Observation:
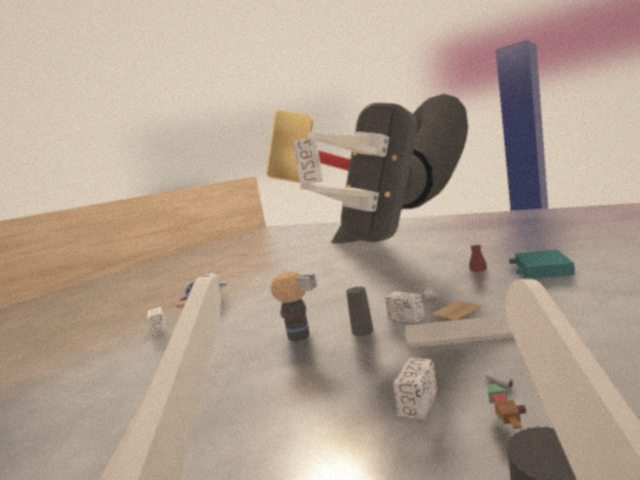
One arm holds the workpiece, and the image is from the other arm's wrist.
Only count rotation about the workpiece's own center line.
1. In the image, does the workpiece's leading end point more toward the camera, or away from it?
Toward

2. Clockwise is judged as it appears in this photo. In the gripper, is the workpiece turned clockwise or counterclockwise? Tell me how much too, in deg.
19° counterclockwise
